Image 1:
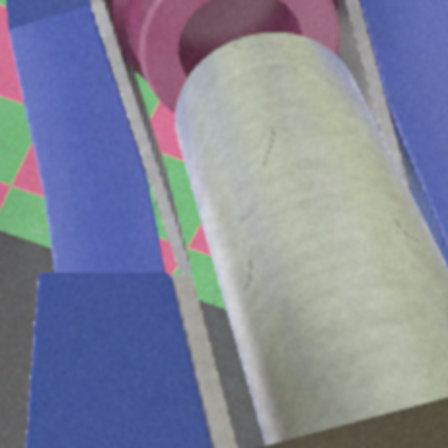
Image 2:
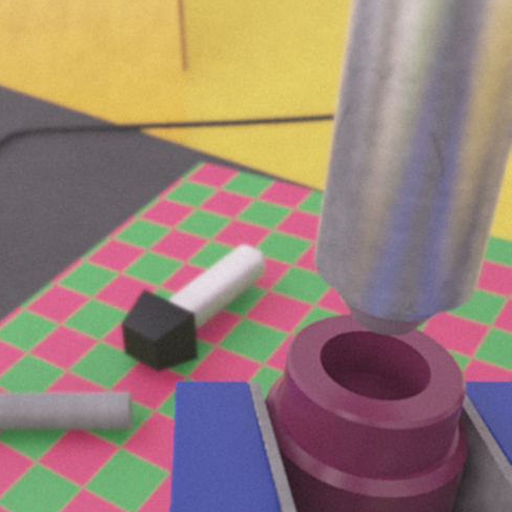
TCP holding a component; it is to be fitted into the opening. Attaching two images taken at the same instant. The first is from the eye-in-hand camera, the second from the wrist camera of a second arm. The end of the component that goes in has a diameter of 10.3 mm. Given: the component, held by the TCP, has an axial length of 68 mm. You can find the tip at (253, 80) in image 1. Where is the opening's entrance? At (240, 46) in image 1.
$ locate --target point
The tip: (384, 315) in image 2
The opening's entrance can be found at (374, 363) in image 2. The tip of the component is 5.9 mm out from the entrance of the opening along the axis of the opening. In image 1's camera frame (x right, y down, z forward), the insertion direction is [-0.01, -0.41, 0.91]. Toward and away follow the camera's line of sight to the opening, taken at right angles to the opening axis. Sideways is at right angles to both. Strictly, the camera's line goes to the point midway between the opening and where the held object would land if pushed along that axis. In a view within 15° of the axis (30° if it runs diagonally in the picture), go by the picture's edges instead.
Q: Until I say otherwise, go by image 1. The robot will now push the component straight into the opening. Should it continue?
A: Yes. It's lined up and straight, so slide it straight in.

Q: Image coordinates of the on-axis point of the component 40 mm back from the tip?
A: (381, 410)

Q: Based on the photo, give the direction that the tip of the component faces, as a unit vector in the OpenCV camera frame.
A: [-0.01, -0.41, 0.91]

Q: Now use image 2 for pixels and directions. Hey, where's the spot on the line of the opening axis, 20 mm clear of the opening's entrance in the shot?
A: (410, 183)

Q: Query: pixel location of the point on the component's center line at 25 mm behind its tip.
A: (433, 65)

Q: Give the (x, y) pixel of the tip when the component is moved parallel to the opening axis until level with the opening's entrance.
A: (374, 363)

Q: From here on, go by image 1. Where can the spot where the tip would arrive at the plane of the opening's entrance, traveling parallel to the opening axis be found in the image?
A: (240, 46)
